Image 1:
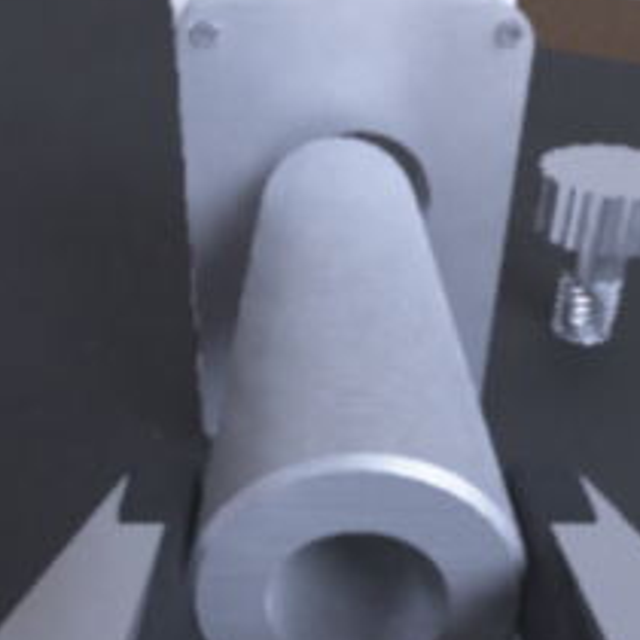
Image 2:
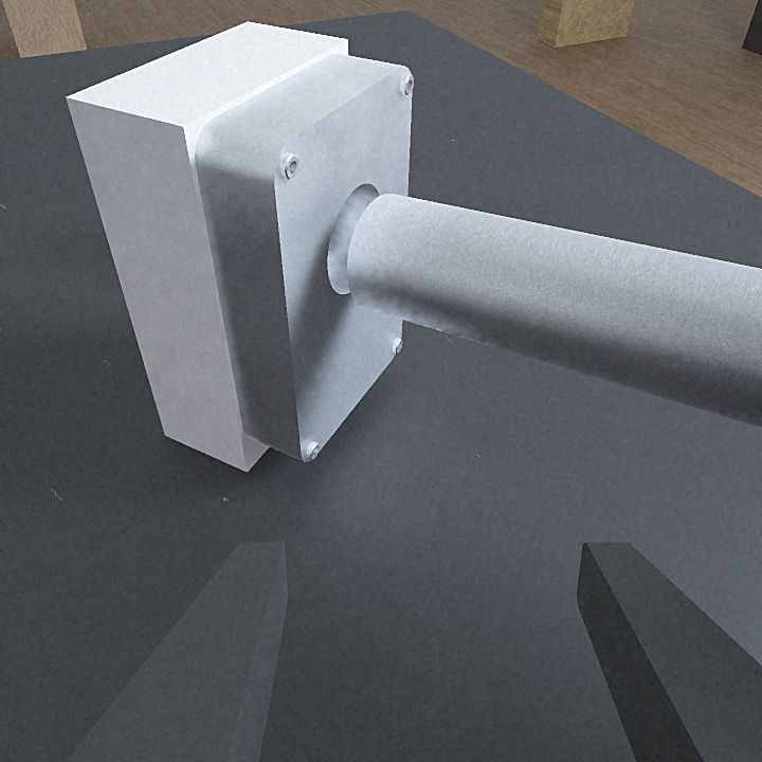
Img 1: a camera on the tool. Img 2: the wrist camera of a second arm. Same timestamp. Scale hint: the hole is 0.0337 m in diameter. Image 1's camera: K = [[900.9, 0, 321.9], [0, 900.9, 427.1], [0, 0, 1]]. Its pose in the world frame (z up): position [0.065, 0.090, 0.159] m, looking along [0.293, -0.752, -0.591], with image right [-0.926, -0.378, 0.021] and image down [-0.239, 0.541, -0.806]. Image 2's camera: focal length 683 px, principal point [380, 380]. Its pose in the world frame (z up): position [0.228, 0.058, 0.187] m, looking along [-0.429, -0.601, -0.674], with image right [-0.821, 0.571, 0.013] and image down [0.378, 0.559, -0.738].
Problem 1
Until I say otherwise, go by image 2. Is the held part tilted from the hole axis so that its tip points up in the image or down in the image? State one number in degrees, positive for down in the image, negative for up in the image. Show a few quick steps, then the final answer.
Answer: Tip at [380, 252]
50 mm back along its center line: [545, 293]
If it were straight, that would be at [548, 301]
The difference has a component of 6.2 px up in the image
At about 3.94 px/mm, that's 6.2 / 3.94 = 1.6 mm
Its rear end leans asin(1.6 / 50) = 2° that way, so its tip points down in the image
=> 2

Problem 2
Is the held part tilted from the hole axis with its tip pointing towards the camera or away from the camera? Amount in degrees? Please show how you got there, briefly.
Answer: Tip at [380, 252]
50 mm back along its center line: [545, 293]
If it were straight, that would be at [548, 301]
The difference has a component of 4.1 px towards the camera
At about 0.61 px/mm, that's 4.1 / 0.61 = 6.7 mm
Its rear end leans asin(6.7 / 50) = 8° that way, so its tip points away from the camera
=> away, 8°

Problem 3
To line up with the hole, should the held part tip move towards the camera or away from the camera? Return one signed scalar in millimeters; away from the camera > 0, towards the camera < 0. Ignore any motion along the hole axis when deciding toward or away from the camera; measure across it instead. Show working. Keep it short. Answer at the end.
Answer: Image 2: tip at [380, 252], hole at [356, 240]
Image 1: tip at [338, 216], hole at [357, 205]
Let g be the gap along the axis, d the offset away from image 2's camera, and s the offset downward in image 2
s ≈ 1.4 mm
In image 2 it looks 7.6 mm out along the axis: 0.91 g + 0.42 d = 7.6
In image 1 it looks -4.6 mm across the axis (right is positive): 0.59 d - 0.8 s = -4.6
Solving: g = 11.1 mm, d = -5.9 mm
=> 5.9

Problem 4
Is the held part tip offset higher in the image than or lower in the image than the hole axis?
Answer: lower

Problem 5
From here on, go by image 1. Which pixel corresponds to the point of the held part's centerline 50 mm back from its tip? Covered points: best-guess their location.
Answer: [342, 307]

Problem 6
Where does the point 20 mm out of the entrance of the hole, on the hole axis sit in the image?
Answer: [369, 243]

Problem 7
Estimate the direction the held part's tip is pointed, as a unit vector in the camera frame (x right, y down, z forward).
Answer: [0.00, -0.51, 0.86]

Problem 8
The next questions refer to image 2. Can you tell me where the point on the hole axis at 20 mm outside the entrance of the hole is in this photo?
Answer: [416, 257]

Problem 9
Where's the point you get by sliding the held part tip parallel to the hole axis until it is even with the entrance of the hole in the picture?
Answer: [347, 242]

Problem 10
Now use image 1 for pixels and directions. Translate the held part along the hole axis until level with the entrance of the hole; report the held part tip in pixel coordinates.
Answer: [332, 196]

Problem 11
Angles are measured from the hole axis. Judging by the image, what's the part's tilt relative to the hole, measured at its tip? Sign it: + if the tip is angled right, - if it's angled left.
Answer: 3°
